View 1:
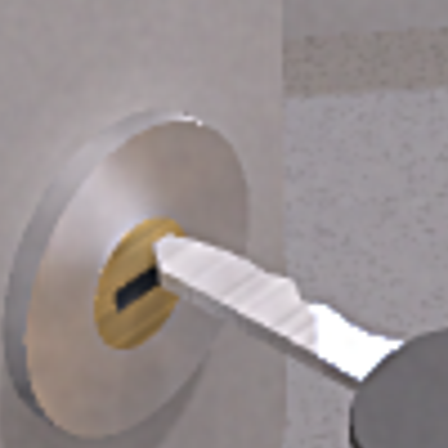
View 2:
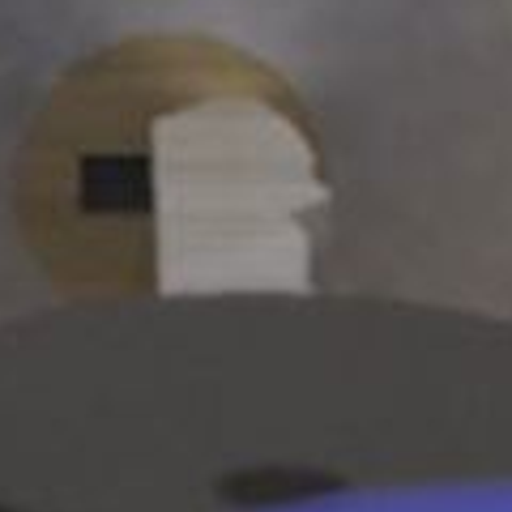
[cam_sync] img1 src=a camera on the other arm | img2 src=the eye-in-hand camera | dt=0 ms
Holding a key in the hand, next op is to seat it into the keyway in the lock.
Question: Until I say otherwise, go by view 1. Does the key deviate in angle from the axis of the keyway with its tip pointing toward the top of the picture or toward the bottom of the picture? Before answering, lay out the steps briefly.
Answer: Tip at (160, 247)
30 mm back along its center line: (426, 390)
If it were straight, that would be at (430, 376)
The difference has a component of 14.5 px toward the bottom of the picture
At about 12.57 px/mm, that's 14.5 / 12.57 = 1.2 mm
Its back end leans asin(1.2 / 30) = 2° that way, so its tip points toward the top of the picture
So: Up
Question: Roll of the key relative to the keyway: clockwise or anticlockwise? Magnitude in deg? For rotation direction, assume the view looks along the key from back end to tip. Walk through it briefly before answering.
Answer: Across its tip, its midline runs from (160, 239) to (161, 256)
Matched to the keyway, that would run from (160, 239) to (161, 256)
So it's rolled about 0°
So: 0 degrees
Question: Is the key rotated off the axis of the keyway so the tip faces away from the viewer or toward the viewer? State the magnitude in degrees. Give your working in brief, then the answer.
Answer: Tip at (160, 247)
30 mm back along its center line: (426, 390)
If it were straight, that would be at (430, 376)
The difference has a component of 2.9 px away from the viewer
At about 5.72 px/mm, that's 2.9 / 5.72 = 0.5 mm
Its back end leans asin(0.5 / 30) = 1° that way, so its tip points toward the viewer
So: Toward, 1 degree
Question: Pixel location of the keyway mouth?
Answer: (141, 284)
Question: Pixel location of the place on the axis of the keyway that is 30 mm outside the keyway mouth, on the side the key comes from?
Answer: (408, 414)
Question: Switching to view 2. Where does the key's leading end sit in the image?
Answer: (233, 123)
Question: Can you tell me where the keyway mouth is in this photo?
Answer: (169, 184)
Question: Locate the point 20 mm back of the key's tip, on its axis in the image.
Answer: (252, 279)
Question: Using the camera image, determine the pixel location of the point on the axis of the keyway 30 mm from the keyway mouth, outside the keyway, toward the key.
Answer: (198, 411)
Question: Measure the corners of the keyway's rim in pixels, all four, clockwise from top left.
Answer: (79, 153), (259, 153), (258, 216), (78, 216)
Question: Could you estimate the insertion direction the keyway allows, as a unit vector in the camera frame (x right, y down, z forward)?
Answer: [0.00, -0.28, 0.96]
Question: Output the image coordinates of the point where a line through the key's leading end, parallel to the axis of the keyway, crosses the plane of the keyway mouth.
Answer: (233, 122)
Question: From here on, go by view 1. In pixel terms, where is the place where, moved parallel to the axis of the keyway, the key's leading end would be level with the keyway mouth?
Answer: (159, 247)
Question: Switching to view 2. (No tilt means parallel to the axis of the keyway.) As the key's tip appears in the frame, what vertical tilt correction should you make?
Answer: Tip tilted down
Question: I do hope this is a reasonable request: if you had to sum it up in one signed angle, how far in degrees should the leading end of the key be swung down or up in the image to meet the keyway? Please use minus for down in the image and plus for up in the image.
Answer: -2°
